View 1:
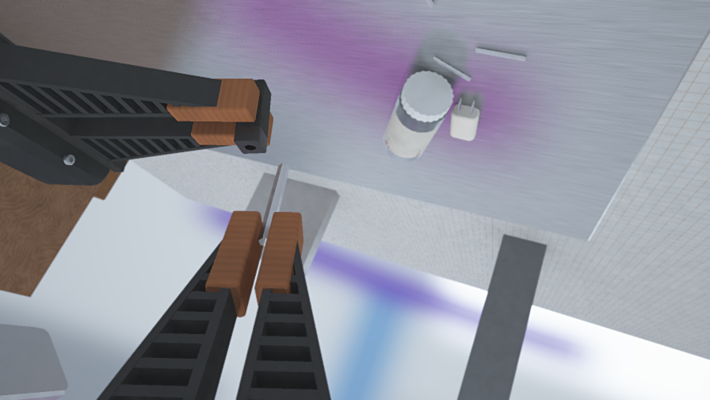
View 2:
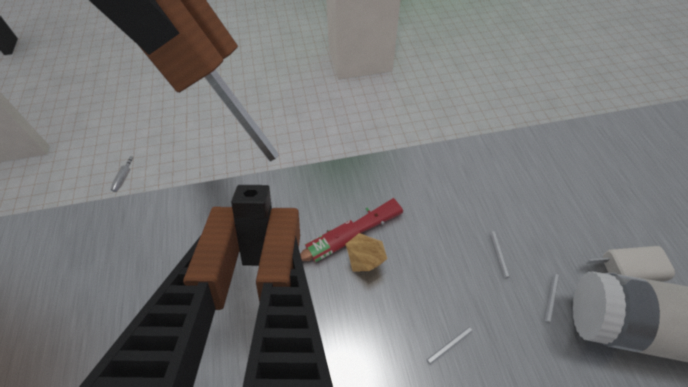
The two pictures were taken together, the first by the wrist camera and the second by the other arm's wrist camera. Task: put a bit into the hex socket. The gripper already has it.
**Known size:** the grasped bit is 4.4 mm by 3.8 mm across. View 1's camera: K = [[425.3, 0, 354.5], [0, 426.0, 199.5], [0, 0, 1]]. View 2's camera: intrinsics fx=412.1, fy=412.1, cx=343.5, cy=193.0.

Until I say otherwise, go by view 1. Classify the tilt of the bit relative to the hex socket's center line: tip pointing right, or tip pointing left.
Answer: right
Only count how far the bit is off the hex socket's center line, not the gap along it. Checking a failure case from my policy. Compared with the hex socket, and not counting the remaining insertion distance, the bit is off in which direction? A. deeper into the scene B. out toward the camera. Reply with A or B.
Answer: A
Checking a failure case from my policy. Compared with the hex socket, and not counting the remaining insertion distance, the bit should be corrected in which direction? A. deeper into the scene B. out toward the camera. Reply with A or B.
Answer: B
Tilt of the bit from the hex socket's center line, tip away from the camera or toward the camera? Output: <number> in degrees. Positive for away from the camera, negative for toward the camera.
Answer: 31
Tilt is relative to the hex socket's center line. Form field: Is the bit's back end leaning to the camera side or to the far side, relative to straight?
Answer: The back end leans 31° to the camera side.
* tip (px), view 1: (283, 167)
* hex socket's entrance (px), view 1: (250, 147)
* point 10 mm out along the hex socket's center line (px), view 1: (247, 172)
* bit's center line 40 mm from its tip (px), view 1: (264, 239)
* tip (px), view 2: (274, 158)
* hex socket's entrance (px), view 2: (250, 192)
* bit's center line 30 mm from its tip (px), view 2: (214, 79)
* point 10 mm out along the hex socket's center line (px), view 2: (246, 165)
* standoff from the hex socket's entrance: 5.7 mm
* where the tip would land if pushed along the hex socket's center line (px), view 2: (275, 172)
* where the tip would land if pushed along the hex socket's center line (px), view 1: (284, 153)
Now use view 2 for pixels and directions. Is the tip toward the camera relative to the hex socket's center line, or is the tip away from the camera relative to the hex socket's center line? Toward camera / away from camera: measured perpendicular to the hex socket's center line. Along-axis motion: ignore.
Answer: away
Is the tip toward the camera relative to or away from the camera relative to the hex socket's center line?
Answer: away
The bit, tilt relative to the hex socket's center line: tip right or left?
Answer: right
